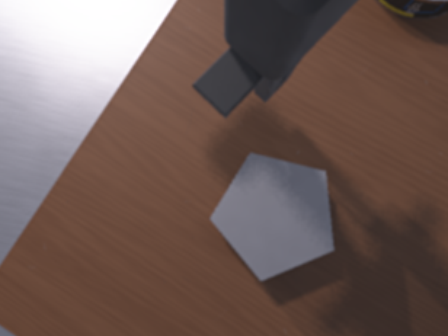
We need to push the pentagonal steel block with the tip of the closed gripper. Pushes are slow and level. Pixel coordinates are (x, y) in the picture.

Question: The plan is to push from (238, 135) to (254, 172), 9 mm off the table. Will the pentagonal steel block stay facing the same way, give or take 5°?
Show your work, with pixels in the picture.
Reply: In the picture, it goes mostly down.
The center of mass is at (273, 212).
The push's line passes through the center of mass.
Pushing down, through the center of mass, slides it with almost no turn.
Answer: Yes
